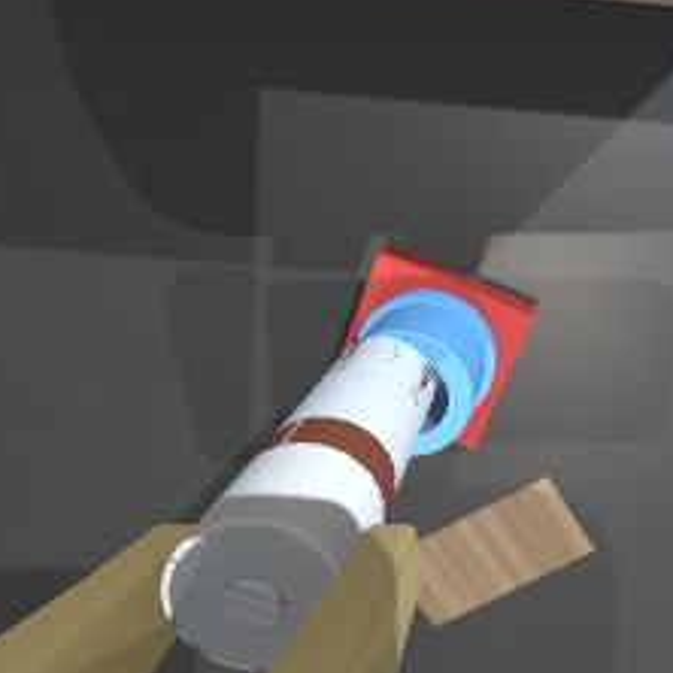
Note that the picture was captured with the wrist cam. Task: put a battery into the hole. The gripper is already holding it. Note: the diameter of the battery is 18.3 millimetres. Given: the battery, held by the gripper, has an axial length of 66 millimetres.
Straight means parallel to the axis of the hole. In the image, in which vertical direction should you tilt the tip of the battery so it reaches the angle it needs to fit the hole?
Up
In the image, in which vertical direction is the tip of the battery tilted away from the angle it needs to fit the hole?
Down
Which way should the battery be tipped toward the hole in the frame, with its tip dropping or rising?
rising
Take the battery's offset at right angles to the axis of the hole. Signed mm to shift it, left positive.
1.5 mm
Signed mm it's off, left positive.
-1.5 mm
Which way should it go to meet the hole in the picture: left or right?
Left
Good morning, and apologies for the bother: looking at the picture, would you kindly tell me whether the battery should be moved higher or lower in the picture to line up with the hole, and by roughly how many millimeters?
Lower, by 9.7 mm
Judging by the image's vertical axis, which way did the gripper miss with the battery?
Up
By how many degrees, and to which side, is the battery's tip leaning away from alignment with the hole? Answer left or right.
3 degrees, left
